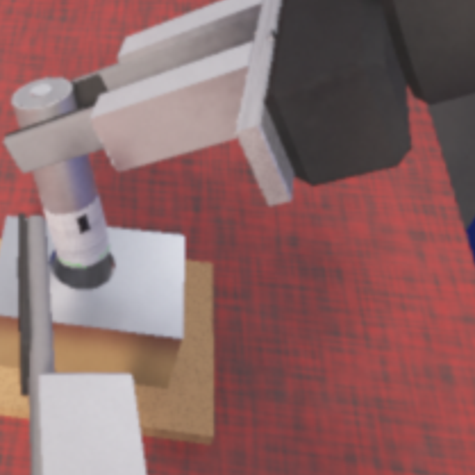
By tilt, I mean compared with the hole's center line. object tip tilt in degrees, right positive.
16.7
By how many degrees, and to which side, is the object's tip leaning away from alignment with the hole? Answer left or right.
16.7 degrees, right
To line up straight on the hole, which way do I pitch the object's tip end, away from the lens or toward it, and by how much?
Away from the lens, 10.8°
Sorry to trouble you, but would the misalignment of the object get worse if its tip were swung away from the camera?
No
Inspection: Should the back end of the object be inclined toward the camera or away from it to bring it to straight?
The back end should be inclined 10.8° toward the camera.
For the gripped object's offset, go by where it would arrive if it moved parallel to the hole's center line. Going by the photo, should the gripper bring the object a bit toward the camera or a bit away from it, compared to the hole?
A bit toward the camera, 3 mm.
